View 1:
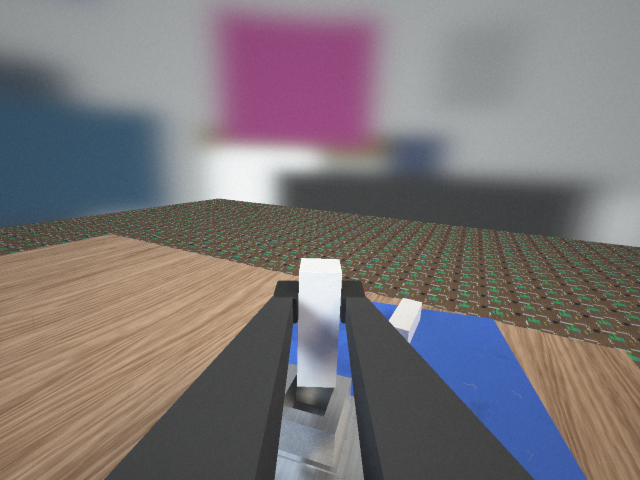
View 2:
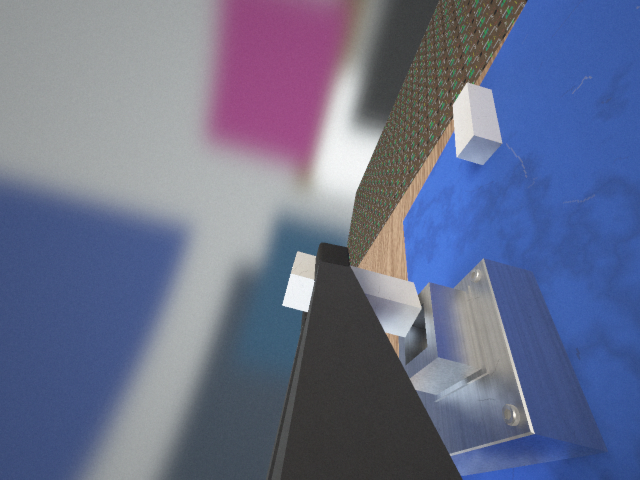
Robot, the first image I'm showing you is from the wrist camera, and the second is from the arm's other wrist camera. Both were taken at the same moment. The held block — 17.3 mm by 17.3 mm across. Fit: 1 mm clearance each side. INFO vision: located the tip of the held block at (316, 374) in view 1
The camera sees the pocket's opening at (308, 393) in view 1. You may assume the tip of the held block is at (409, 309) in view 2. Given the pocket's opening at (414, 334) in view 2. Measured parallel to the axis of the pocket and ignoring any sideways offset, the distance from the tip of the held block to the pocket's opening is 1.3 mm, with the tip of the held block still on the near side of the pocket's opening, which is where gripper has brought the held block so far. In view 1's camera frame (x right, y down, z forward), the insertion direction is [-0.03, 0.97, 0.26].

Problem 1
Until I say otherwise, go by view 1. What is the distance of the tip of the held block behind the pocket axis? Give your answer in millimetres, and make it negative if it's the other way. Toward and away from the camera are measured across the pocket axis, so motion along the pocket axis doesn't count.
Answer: 11.2
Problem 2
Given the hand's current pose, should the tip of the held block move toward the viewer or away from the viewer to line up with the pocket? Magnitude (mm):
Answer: 11.2 mm toward
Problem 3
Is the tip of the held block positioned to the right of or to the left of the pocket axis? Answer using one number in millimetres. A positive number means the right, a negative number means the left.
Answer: 3.2
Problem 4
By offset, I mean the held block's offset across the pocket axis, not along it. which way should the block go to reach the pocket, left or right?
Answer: left
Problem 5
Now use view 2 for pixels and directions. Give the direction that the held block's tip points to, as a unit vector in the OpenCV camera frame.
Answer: [0.96, 0.26, 0.05]
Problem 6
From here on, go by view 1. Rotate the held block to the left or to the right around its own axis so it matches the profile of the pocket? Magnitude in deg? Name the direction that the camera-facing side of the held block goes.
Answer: 17.3 degrees left
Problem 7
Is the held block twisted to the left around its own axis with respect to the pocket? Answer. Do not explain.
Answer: no
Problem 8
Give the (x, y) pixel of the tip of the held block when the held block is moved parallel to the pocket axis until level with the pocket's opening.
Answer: (316, 376)
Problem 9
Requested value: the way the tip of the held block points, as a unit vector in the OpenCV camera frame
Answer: [-0.03, 0.97, 0.26]
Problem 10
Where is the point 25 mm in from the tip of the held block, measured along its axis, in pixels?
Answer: (318, 327)
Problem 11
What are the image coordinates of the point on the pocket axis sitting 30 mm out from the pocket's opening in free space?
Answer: (310, 333)
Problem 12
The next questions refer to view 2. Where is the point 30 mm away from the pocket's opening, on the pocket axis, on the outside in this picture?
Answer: (345, 316)
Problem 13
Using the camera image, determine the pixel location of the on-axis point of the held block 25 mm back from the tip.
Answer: (355, 295)
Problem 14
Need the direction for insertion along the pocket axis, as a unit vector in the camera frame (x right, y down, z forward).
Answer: [0.96, 0.26, 0.05]
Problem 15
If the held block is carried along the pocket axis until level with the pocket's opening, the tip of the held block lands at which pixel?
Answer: (412, 310)
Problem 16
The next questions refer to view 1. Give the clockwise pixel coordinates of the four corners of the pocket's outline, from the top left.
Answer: (296, 374), (335, 384), (323, 416), (279, 404)
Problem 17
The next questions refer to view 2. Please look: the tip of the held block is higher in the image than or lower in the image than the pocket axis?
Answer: higher
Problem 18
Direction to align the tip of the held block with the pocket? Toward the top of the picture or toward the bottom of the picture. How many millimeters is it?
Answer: 9.6 mm down
